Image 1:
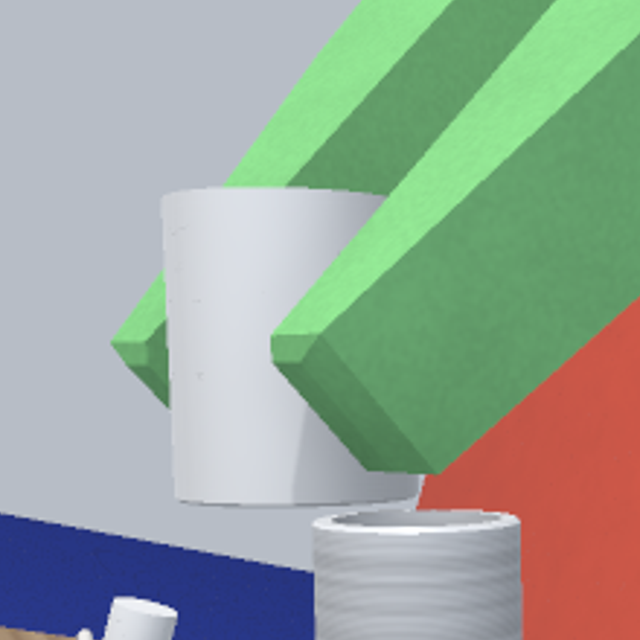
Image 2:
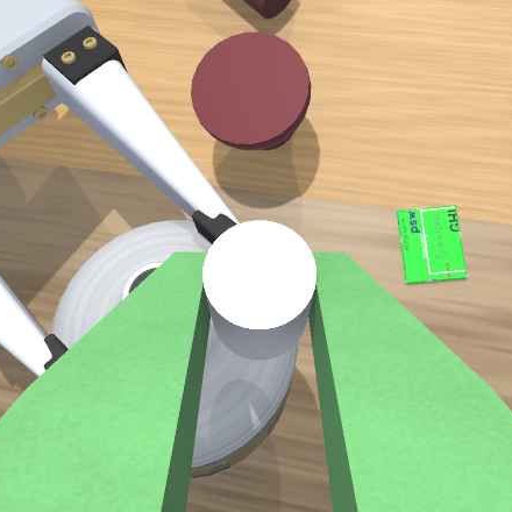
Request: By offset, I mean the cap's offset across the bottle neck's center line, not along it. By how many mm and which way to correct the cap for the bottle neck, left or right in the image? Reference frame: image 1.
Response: 9 mm right
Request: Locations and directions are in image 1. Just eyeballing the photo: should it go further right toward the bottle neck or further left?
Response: It should go further right.
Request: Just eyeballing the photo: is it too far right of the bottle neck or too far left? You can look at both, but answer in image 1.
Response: It's too far left.
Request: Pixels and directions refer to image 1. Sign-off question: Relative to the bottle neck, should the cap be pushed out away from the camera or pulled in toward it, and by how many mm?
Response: In toward the camera, 20 mm
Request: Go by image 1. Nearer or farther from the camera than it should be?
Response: farther
